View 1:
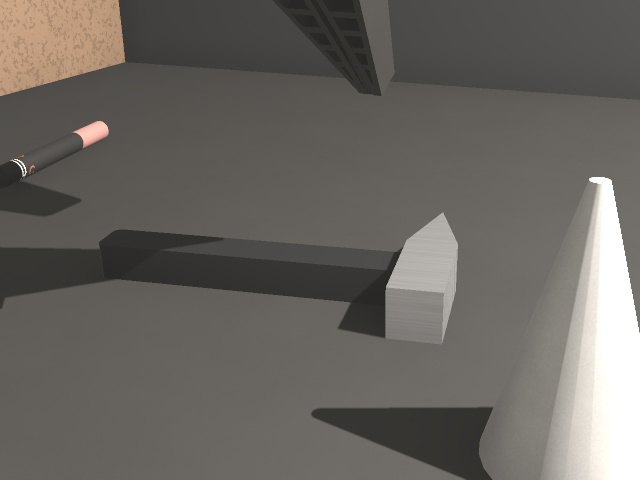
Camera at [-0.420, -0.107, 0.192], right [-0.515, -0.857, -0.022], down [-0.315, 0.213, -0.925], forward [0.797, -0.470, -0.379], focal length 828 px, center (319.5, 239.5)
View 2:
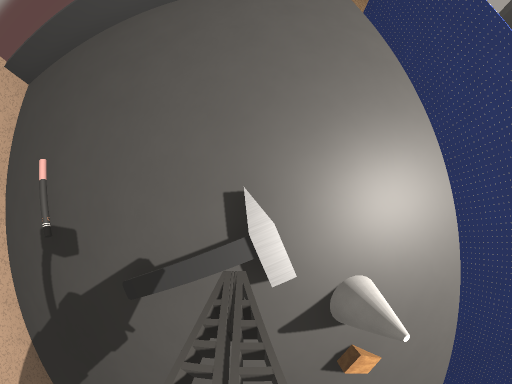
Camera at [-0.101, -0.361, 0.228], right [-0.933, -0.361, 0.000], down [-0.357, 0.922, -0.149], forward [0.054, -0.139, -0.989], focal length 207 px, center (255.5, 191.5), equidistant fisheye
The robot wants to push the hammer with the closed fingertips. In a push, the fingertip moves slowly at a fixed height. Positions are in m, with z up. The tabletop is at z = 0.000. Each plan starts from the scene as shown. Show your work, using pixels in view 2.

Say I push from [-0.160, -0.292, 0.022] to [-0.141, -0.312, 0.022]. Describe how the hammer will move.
Center of mass: [259, 246]
Path: [284, 304] to [274, 281]
Looking along the push, its line passes 0.001 m right of the center of mass.
That leaves almost no lever to turn it.
Answer: It slides along with almost no turn.

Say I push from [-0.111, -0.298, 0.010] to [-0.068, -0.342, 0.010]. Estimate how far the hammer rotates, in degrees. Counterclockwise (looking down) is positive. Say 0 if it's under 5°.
Center of mass: [259, 246]
Path: [243, 281] to [220, 228]
Looking along the push, its line passes 0.030 m left of the center of mass.
Pushing on the left turns it clockwise.
Answer: -48

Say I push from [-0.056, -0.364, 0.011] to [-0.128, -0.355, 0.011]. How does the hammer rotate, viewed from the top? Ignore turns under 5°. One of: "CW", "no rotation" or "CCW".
Center of mass: [259, 246]
Path: [217, 204] to [277, 237]
Looking along the push, its line passes 0.018 m left of the center of mass.
Pushing on the left turns it clockwise.
Answer: CW

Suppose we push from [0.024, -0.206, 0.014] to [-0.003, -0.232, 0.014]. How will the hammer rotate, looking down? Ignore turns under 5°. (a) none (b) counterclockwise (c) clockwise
Center of mass: [259, 246]
Path: [117, 296] to [138, 290]
The line of the push goes through the center of mass.
That leaves almost no lever to turn it.
Answer: a
